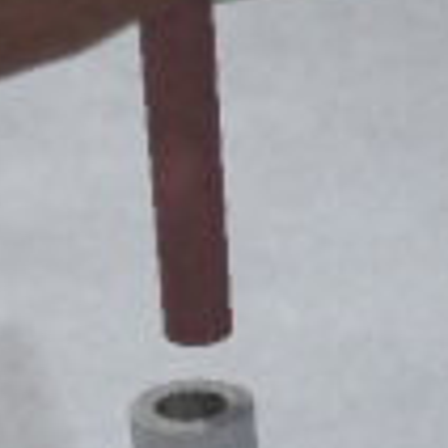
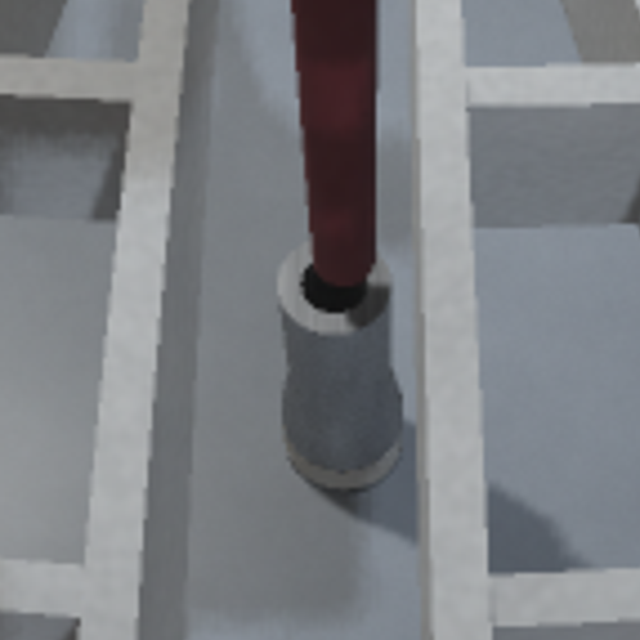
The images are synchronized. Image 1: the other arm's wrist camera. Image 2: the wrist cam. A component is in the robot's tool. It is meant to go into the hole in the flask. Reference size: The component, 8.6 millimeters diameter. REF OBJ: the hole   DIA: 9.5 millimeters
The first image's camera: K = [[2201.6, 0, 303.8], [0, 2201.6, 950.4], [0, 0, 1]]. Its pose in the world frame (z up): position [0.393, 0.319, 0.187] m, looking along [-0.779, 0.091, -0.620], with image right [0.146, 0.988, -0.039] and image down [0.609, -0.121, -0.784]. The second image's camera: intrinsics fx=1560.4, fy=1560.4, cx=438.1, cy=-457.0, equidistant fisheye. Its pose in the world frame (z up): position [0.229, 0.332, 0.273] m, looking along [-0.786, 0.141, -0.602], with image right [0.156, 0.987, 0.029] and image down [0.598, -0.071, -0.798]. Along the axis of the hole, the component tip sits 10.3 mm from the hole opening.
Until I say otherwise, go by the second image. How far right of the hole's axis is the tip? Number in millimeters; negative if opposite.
1.5
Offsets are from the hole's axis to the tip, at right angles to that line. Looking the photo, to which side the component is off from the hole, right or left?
Right
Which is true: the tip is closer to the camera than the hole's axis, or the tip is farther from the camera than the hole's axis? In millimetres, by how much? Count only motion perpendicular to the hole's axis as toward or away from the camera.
Closer, 1.0 mm
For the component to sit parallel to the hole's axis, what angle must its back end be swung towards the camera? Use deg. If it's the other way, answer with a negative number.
-5
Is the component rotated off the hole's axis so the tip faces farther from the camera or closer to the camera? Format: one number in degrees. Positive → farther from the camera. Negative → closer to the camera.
5
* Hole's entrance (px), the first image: [191, 405]
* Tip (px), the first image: [198, 330]
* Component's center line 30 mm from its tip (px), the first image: [180, 89]
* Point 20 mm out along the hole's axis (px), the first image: [180, 251]
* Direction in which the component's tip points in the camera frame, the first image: [0.03, 0.73, 0.68]
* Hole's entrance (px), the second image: [334, 284]
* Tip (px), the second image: [344, 257]
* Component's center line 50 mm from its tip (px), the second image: [337, 88]
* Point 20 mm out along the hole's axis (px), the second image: [330, 219]
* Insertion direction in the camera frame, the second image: [-0.03, 0.80, 0.60]
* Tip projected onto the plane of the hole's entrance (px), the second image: [345, 289]
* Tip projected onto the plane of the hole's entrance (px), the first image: [203, 408]
